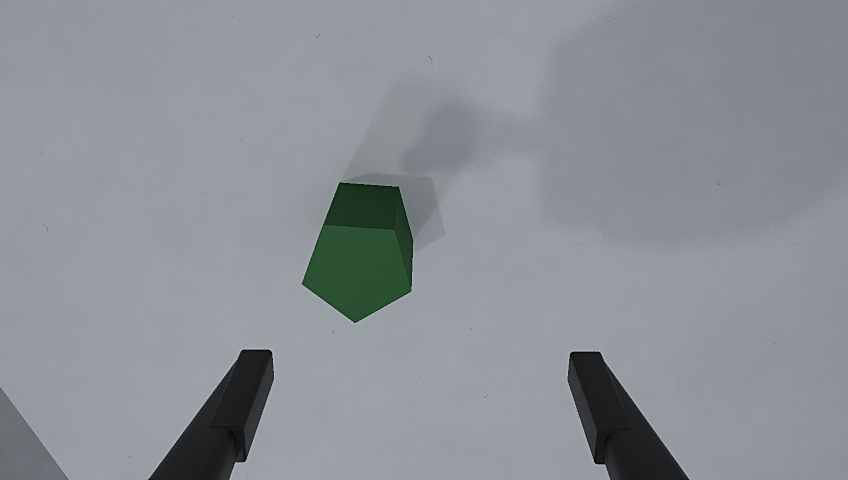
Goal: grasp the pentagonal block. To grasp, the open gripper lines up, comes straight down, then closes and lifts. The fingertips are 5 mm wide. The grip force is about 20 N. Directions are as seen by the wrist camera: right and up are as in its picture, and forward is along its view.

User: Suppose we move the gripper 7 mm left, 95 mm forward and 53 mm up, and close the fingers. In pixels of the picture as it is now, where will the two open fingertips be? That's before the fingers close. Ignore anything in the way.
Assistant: (307, 162) and (492, 163)

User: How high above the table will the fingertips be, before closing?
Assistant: 14 mm

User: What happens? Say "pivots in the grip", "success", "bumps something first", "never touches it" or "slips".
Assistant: never touches it
